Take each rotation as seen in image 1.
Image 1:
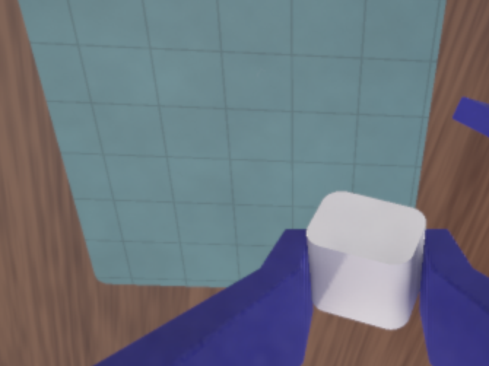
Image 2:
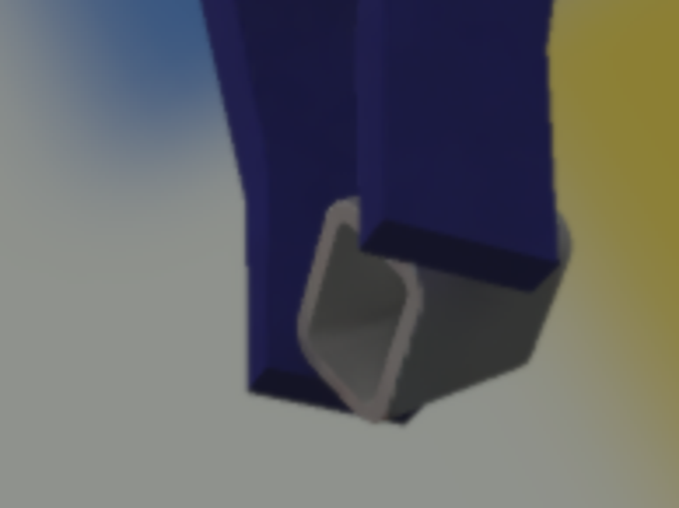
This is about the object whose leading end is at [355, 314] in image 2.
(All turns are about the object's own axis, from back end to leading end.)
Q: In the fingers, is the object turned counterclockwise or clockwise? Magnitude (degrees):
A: clockwise, 19°

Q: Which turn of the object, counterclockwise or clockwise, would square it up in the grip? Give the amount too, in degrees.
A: counterclockwise, 19°
